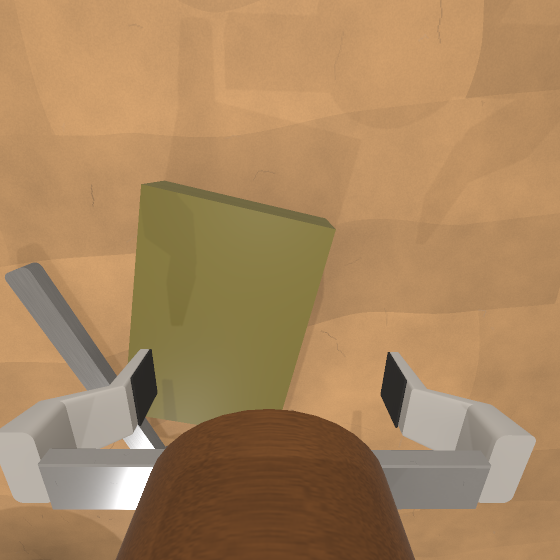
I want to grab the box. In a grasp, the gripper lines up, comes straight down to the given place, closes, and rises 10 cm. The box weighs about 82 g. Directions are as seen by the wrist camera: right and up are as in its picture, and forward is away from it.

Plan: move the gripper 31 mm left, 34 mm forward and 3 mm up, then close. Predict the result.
It's held firmly, and lifts cleanly.

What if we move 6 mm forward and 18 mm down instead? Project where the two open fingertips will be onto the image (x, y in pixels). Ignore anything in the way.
(160, 405) and (379, 406)
